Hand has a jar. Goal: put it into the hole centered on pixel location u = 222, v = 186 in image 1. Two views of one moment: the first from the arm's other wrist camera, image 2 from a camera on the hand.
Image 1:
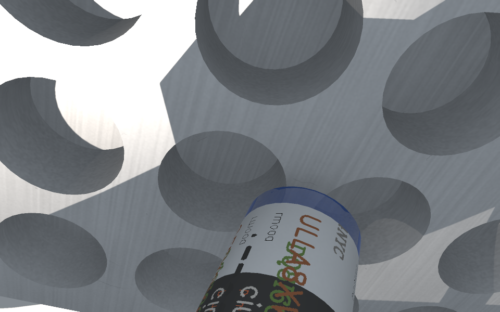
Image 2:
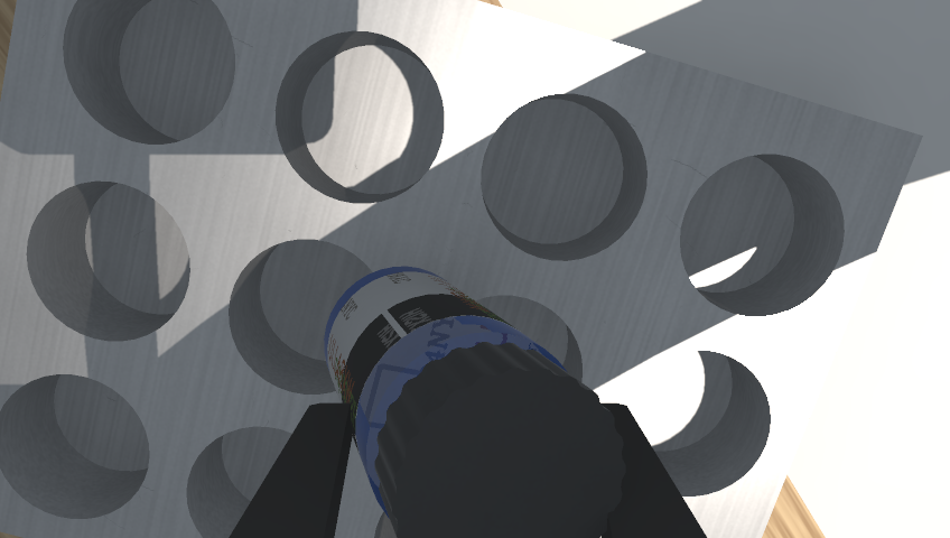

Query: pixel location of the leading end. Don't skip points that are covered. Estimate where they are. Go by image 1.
(302, 228)
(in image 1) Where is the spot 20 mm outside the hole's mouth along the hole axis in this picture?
(214, 237)
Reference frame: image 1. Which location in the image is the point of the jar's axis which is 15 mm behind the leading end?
(290, 267)
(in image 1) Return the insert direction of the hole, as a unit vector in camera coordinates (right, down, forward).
[0.02, -0.56, 0.83]
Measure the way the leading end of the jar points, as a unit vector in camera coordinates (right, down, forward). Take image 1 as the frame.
[0.32, -0.53, 0.78]
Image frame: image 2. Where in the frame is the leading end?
(398, 337)
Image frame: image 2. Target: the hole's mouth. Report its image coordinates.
(503, 372)
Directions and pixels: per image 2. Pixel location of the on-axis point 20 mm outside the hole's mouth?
(508, 405)
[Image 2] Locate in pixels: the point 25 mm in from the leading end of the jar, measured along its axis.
(425, 372)
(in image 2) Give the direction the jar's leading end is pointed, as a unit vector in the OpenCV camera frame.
[-0.30, -0.16, 0.94]
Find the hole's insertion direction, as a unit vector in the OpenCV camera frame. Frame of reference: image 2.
[0.00, -0.18, 0.98]
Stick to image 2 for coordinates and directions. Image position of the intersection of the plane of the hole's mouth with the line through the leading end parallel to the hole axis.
(400, 331)
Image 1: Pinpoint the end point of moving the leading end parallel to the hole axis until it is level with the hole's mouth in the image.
(301, 215)
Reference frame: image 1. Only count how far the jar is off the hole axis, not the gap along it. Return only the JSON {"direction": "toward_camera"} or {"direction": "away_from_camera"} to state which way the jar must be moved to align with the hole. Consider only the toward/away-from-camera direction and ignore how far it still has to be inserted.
{"direction": "toward_camera"}
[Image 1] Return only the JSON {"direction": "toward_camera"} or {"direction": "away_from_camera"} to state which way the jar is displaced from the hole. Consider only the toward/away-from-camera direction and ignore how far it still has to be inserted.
{"direction": "away_from_camera"}
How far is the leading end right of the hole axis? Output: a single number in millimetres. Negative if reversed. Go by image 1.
23.3
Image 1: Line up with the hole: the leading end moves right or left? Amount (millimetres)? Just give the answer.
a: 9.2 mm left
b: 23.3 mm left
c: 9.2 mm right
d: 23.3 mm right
b
